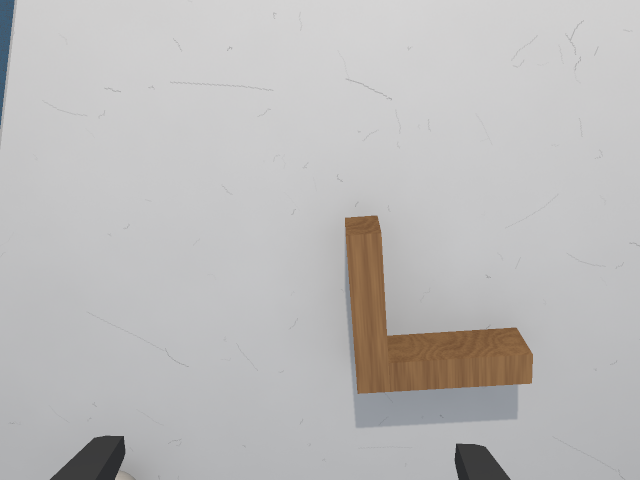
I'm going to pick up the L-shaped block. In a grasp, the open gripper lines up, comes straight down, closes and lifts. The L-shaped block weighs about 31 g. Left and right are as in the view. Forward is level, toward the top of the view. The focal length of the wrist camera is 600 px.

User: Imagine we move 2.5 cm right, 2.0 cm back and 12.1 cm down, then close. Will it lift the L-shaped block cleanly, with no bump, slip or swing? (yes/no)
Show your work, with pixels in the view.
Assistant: Open fingertips: [274, 307] and [457, 311]
Their height above the table: 1.5 cm
Way in: clear.
The fingers overlap it by 1.0 cm from their tips.
Width at the pads: 1.4 cm
Once gripped, the pads press on it about 5° from head-on.
Weight: about 31 g
Center of mass: [407, 329], 2.1 cm horizontally from the middle of where it's gripped
The pads can hold that.
Answer: yes

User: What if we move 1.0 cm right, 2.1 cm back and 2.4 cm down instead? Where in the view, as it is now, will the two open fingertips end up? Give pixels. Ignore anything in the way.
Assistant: [191, 449] and [468, 455]

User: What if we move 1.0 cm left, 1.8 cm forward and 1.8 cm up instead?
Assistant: [42, 428] and [430, 437]

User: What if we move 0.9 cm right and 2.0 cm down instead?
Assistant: [181, 398] and [474, 404]

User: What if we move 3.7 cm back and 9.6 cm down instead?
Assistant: [209, 370] and [405, 374]

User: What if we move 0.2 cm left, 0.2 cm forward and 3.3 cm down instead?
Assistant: [153, 368] and [427, 374]
